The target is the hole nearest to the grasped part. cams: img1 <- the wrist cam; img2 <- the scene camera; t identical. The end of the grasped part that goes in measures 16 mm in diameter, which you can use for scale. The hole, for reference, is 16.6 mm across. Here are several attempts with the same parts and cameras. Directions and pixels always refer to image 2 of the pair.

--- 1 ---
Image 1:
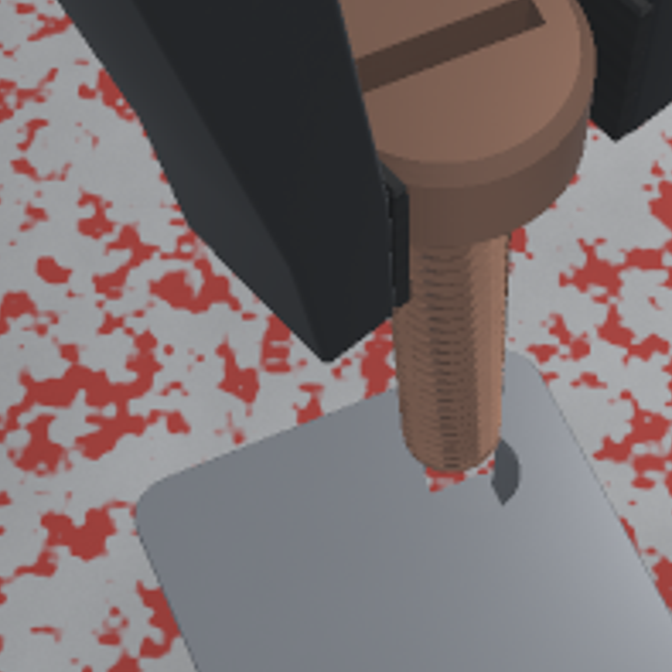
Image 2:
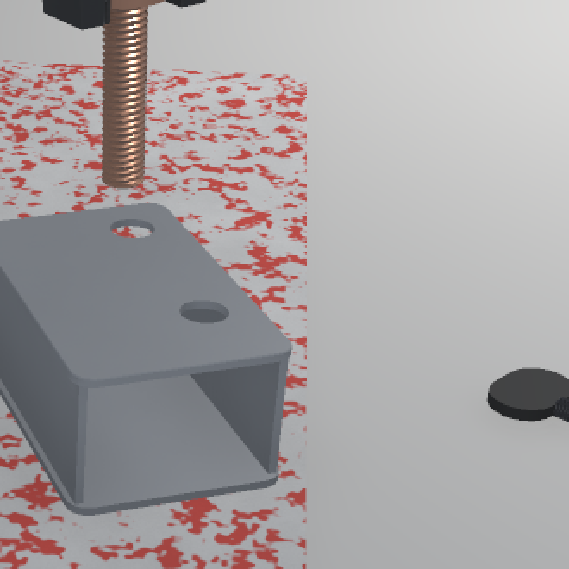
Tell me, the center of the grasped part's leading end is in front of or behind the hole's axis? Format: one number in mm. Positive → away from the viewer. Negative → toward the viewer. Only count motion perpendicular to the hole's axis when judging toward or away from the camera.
-3
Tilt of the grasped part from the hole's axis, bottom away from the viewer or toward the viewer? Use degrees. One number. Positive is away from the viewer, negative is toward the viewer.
1
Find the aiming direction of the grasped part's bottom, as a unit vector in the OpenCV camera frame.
[0.05, 0.85, 0.52]

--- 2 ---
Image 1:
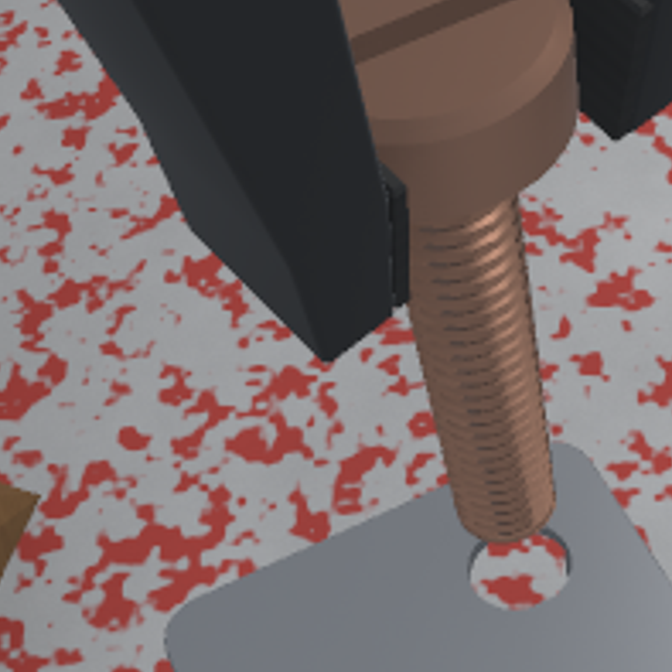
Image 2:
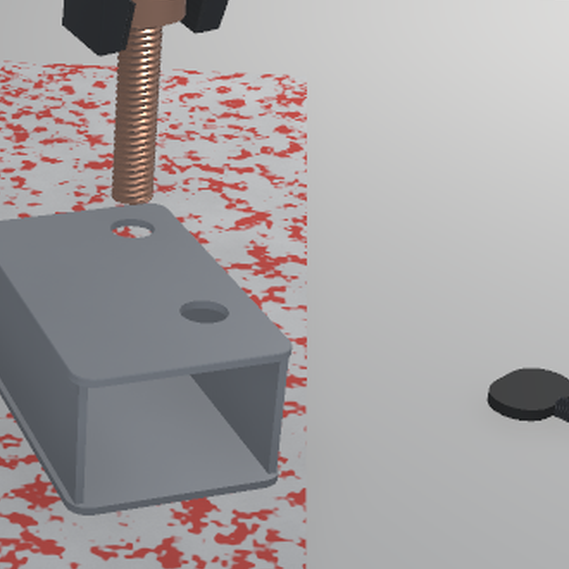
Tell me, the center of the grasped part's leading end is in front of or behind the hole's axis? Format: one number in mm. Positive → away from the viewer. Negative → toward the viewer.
4
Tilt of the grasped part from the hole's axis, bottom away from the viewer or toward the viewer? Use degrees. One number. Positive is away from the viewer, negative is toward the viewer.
0
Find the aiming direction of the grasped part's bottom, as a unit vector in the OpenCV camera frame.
[0.02, 0.86, 0.51]

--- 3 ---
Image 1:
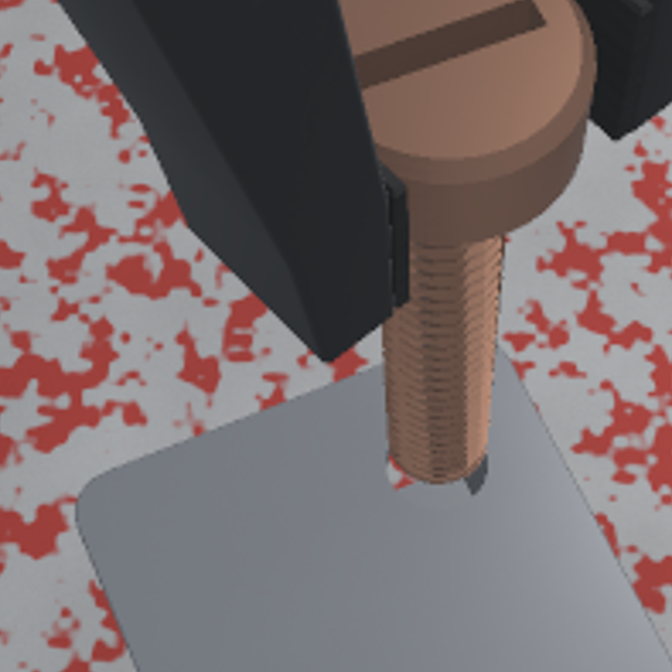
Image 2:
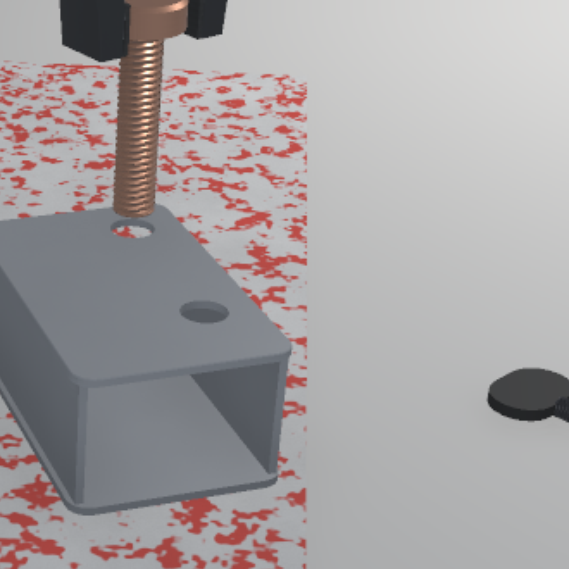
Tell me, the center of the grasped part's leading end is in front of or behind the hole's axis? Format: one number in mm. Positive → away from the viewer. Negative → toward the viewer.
0
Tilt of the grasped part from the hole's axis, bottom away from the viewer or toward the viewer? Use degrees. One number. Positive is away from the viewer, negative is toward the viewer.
0
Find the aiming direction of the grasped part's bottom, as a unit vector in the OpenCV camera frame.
[0.02, 0.86, 0.51]
